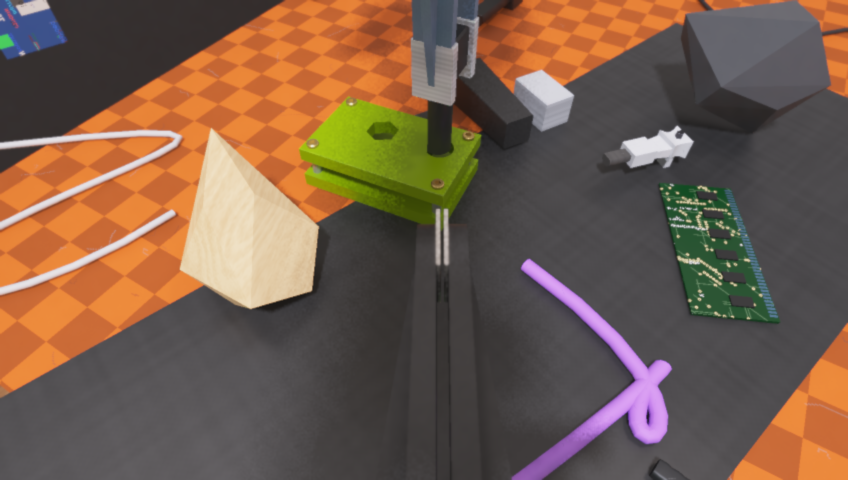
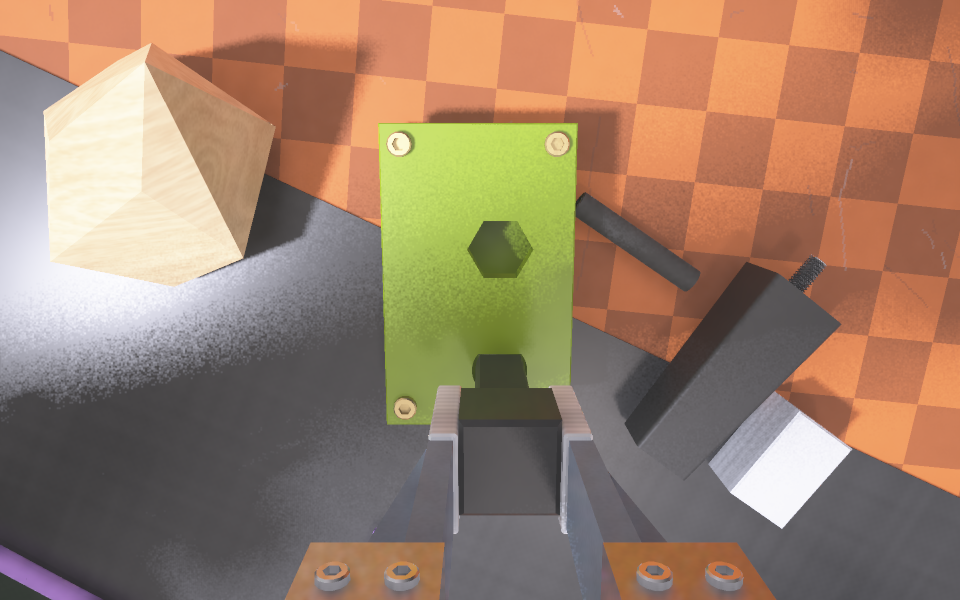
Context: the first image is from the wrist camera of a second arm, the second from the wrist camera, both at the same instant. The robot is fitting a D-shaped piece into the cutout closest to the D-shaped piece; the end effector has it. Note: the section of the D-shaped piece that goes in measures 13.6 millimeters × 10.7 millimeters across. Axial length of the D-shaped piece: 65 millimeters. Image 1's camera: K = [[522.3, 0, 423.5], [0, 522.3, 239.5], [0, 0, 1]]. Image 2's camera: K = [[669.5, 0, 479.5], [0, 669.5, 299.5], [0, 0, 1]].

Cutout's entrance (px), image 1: (439, 147)
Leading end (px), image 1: (438, 147)
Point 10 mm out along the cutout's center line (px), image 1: (440, 132)
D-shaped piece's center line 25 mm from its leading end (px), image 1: (439, 107)
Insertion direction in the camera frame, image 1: [-0.01, 0.64, 0.76]
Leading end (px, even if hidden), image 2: (499, 368)
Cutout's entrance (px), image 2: (499, 370)
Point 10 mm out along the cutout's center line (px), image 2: (500, 382)
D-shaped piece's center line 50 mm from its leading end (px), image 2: (506, 438)
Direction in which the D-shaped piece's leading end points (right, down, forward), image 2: [0.00, -0.19, 0.98]
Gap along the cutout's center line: 0.02 cm
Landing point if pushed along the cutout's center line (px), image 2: (499, 367)
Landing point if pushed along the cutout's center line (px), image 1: (438, 147)
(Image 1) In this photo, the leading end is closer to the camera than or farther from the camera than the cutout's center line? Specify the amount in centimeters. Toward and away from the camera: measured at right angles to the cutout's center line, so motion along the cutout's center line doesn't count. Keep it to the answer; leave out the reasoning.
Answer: Farther, 0.04 cm
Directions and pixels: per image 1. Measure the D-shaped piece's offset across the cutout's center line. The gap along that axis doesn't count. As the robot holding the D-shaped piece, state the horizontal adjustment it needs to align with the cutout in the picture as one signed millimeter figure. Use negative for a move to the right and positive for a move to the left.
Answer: -0.7 mm
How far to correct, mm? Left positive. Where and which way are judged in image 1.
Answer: -0.7 mm
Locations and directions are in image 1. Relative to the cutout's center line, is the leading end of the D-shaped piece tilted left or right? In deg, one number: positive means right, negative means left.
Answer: 0
